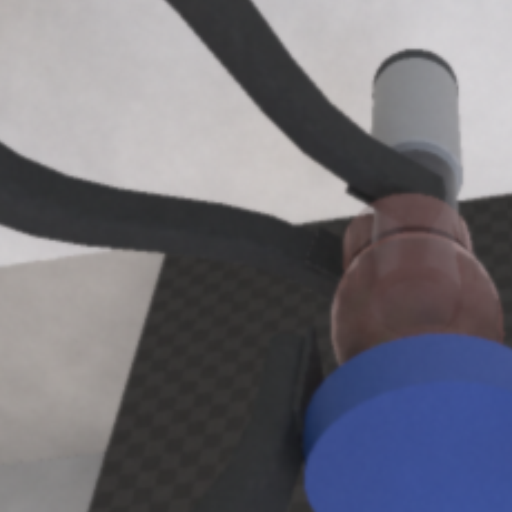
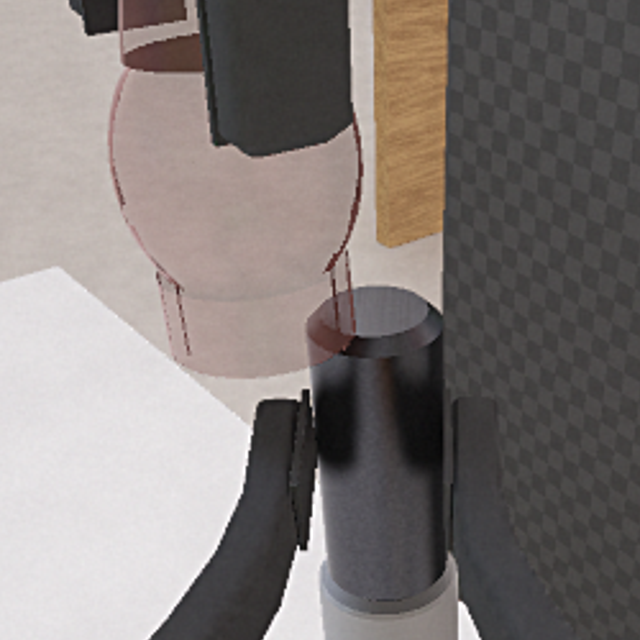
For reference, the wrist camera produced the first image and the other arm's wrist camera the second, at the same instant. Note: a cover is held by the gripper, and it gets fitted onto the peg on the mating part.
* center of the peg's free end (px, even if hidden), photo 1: [416, 308]
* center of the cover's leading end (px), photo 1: [406, 245]
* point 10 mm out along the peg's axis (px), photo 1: [417, 343]
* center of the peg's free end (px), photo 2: [373, 309]
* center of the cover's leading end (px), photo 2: [263, 337]
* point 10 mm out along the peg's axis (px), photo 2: [370, 239]
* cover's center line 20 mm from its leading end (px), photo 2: [241, 181]
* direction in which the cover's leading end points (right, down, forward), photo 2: [0.06, 0.86, 0.51]
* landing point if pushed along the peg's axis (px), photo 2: [264, 345]
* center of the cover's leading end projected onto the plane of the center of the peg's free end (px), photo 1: [406, 242]
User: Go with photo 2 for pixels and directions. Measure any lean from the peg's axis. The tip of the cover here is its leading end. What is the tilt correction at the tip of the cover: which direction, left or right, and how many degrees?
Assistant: Left, 2°
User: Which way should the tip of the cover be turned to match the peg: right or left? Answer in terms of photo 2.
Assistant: Left
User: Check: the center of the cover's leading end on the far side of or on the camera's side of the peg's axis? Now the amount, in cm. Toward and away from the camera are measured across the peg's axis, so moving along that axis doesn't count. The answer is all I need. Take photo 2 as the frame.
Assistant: camera's side, 0.74 cm
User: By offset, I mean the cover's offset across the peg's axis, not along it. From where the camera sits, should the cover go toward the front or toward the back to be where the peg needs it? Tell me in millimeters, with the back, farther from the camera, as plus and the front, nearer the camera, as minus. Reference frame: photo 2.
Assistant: +7.4 mm
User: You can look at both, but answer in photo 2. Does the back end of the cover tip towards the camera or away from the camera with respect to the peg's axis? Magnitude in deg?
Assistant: away, 4°
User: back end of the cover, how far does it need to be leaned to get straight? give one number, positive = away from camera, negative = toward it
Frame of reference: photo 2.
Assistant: -4°
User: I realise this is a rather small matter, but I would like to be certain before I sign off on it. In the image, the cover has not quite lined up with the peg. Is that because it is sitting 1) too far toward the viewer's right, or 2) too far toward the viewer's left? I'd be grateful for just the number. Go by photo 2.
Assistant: 2
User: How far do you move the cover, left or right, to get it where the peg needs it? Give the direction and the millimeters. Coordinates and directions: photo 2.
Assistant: 14.3 mm right
